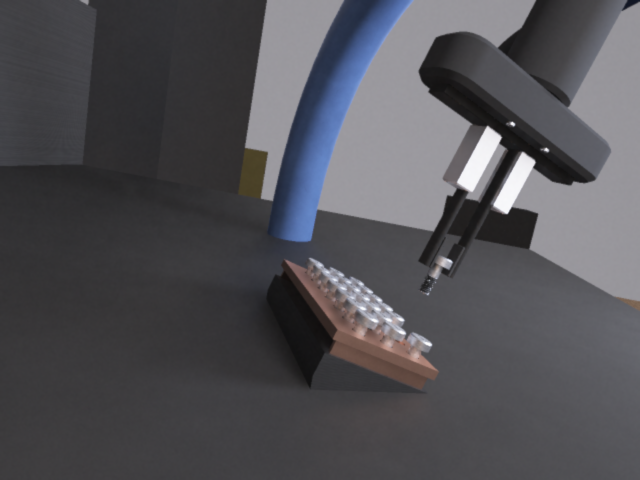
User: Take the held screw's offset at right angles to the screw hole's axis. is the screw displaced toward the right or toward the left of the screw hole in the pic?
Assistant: toward the left
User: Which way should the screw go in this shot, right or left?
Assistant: It should go right.
